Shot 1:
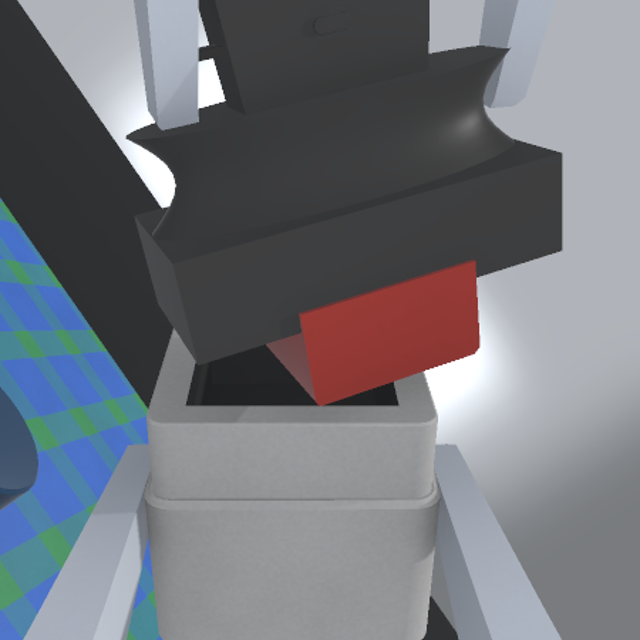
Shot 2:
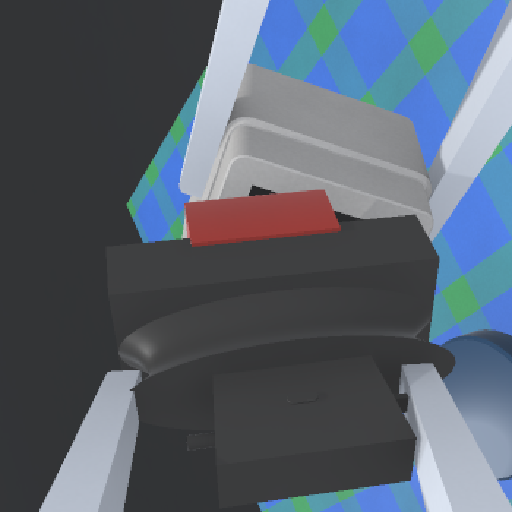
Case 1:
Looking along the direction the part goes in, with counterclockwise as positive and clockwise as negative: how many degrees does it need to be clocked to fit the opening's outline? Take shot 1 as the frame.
-20°
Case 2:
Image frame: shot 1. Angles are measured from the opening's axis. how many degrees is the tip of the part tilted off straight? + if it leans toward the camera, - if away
-2°
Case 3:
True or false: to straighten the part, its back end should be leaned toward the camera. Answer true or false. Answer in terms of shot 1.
false
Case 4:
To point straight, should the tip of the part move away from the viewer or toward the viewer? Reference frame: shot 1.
toward
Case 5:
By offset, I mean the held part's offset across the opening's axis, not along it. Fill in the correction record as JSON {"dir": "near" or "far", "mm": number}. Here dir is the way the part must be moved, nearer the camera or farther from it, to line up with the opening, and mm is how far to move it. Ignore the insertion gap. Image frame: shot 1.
{"dir": "far", "mm": 4}
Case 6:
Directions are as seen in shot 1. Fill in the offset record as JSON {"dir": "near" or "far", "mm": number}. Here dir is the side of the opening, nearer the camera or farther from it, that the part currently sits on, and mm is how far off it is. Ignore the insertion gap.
{"dir": "near", "mm": 4}
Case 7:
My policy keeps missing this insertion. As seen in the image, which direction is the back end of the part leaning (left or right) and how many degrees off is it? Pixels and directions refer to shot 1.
Left, 9 degrees
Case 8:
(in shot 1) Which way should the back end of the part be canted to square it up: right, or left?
It should be canted right.
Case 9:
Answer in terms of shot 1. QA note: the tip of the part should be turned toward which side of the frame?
Left
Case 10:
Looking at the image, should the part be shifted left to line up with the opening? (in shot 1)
Yes
